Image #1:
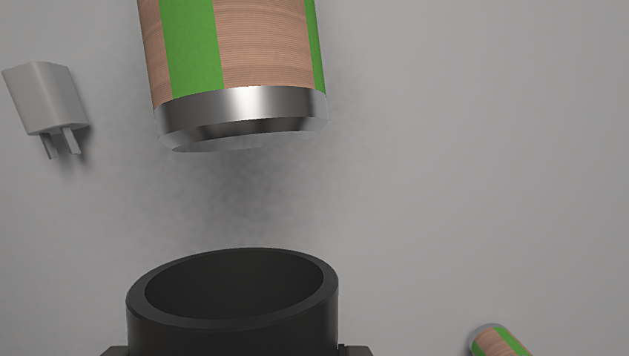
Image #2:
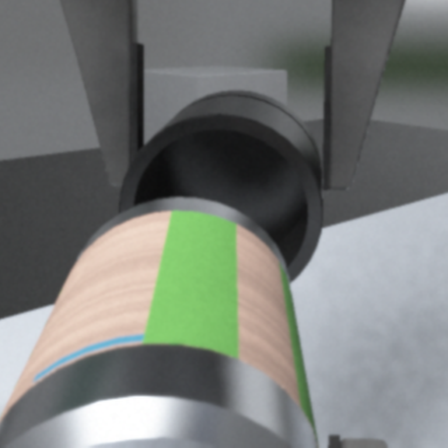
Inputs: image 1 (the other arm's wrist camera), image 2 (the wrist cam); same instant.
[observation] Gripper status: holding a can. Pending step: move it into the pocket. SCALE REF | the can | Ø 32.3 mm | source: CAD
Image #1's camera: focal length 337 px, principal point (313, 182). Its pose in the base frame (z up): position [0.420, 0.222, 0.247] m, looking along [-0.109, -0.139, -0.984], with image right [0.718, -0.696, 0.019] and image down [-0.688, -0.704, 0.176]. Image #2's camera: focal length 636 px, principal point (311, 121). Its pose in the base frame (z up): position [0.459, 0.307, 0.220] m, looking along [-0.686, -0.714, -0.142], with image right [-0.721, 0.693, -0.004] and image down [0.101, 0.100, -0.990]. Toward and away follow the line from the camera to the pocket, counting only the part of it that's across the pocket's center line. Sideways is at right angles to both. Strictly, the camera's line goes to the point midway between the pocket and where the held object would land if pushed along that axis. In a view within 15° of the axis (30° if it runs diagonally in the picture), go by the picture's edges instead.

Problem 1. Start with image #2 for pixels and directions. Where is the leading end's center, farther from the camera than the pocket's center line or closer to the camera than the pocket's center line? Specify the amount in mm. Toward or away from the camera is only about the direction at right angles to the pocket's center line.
farther, 3.2 mm
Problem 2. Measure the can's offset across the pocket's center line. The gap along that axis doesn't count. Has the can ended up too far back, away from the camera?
Yes
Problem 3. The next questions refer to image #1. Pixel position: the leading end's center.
(249, 142)
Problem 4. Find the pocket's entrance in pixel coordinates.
(239, 276)
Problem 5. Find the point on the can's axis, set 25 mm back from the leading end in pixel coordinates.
(231, 13)
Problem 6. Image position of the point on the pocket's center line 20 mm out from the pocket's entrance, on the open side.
(236, 175)
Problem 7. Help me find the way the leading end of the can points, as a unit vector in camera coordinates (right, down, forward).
[0.13, 0.99, 0.05]
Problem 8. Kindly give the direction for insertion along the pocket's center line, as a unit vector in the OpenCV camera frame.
[0.00, 0.99, 0.11]
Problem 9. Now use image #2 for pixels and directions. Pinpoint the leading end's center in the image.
(183, 291)
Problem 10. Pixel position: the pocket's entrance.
(220, 214)
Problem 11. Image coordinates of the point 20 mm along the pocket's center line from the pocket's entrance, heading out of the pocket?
(202, 258)
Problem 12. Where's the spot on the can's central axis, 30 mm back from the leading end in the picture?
(162, 438)
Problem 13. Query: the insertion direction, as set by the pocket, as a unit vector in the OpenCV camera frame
[0.01, -0.21, 0.98]
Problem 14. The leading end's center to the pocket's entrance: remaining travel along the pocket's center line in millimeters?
26.2 mm
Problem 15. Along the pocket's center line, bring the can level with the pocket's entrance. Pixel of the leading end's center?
(210, 227)
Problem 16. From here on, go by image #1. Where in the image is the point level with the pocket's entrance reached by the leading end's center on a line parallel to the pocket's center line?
(251, 271)
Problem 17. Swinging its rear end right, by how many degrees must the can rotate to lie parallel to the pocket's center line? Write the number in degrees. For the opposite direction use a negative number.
7
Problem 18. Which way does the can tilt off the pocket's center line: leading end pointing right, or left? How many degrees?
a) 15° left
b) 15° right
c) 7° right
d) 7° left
c
